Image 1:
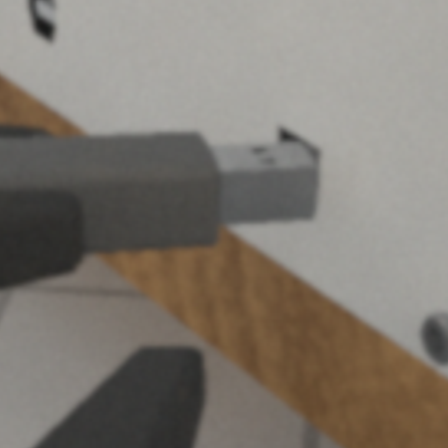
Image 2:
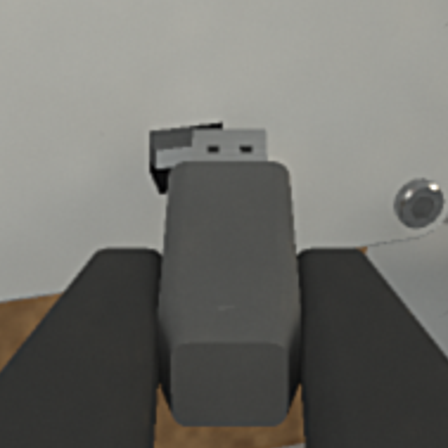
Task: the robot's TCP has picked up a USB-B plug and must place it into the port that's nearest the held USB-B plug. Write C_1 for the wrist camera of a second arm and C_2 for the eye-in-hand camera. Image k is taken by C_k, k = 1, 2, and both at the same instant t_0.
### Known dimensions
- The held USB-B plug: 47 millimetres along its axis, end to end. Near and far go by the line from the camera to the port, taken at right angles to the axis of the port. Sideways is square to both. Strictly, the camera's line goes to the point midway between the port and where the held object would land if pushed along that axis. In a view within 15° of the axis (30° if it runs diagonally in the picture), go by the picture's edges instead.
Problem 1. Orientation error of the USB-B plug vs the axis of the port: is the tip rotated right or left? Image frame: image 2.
right
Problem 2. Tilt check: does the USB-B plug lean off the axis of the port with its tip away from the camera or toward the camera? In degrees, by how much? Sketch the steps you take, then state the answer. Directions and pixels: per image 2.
Tip at (229, 158)
30 mm back along its center line: (229, 287)
If it were straight, that would be at (340, 284)
The difference has a component of 57.4 px toward the camera
At about 8.42 px/mm, that's 57.4 / 8.42 = 6.8 mm
Its rear end leans asin(6.8 / 30) = 13° that way, so its tip points away from the camera
Answer: away, 13°
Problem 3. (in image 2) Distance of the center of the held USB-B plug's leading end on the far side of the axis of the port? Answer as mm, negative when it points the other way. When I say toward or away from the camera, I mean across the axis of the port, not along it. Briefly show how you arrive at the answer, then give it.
Image 2: tip at (229, 158), port at (185, 159)
Image 1: tip at (310, 182), port at (298, 167)
Let g be the gap along the axis, d the offset away from image 2's camera, and s the offset to the right in image 2
s ≈ 3.7 mm
In image 2 it looks 3.0 mm out along the axis: 0.52 g + 0.85 d - 0.02 s = 3.0
In image 1 it looks -0.9 mm out along the axis: 0.84 g - 0.09 d - 0.53 s = -0.9
Solving: g = 1.5 mm, d = 2.7 mm
Answer: 2.7
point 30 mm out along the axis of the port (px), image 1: (73, 221)
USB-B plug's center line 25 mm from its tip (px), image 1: (95, 193)
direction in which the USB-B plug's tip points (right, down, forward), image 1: [0.94, -0.08, 0.33]
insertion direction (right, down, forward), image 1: [0.76, -0.25, 0.59]
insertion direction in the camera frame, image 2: [-0.35, -0.43, 0.83]
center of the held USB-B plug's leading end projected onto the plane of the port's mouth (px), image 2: (224, 153)
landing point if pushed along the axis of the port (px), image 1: (320, 179)
